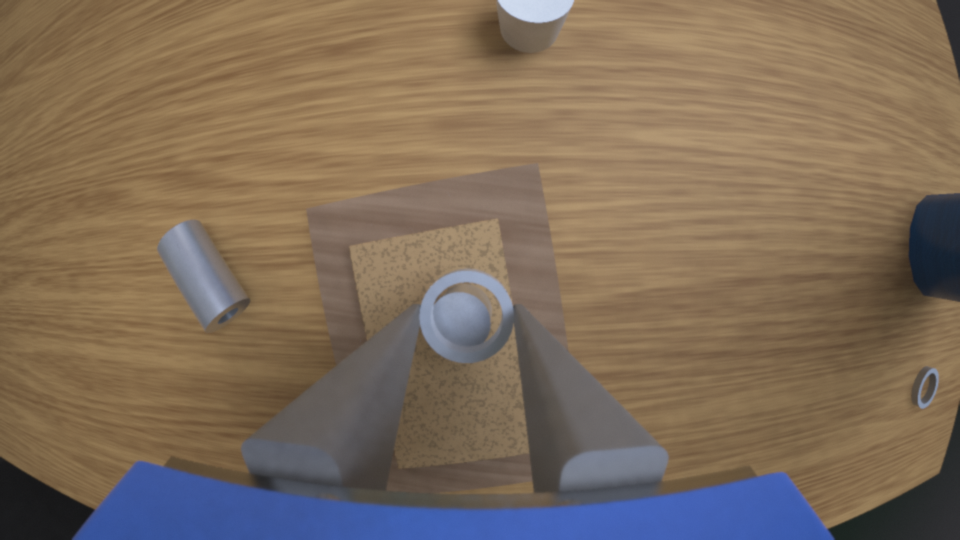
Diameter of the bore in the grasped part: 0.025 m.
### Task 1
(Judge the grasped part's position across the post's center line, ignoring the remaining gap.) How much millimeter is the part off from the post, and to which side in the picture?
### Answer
3.5 mm to the right
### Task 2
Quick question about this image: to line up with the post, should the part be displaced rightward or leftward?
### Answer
It should be displaced leftward.
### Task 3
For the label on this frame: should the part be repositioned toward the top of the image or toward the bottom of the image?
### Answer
Bottom
